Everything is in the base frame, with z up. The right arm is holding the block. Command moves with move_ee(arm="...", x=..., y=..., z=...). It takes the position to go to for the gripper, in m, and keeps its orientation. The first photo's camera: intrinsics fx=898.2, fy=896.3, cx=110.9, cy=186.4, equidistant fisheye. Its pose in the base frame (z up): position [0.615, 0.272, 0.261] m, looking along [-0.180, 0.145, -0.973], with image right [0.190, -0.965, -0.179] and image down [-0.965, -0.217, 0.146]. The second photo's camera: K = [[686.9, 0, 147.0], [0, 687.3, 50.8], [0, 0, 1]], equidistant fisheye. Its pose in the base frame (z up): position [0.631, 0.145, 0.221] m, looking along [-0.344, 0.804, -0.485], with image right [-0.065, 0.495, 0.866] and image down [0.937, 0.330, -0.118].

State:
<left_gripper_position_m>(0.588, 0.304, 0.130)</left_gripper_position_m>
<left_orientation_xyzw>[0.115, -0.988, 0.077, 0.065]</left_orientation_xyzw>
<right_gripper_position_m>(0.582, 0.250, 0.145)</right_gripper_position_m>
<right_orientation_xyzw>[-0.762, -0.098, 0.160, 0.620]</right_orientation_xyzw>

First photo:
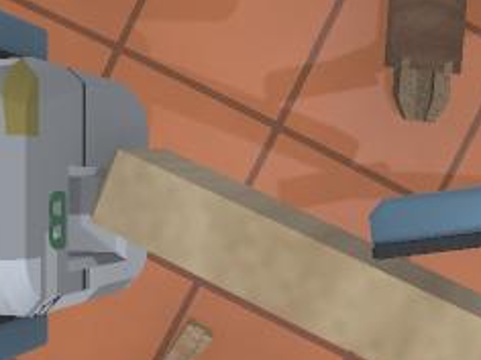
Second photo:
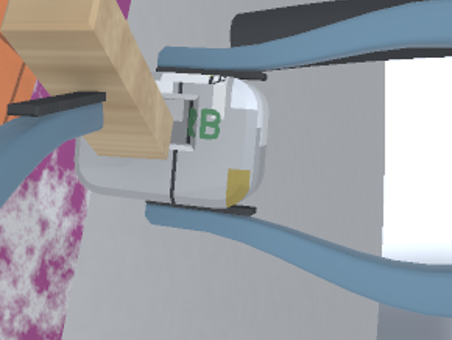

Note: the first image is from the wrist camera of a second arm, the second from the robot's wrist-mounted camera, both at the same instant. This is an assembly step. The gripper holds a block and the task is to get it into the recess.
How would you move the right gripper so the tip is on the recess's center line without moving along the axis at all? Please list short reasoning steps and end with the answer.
Now at (0.582, 0.250, 0.145)
Move by (-0.005, 0.000, 0.005)
x: 0.582 - 0.005 = 0.577
y: 0.250 + 0.000 = 0.250
z: 0.145 + 0.005 = 0.150
=> move_ee(arm="right", x=0.577, y=0.250, z=0.150)

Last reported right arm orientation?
[-0.762, -0.098, 0.160, 0.620]
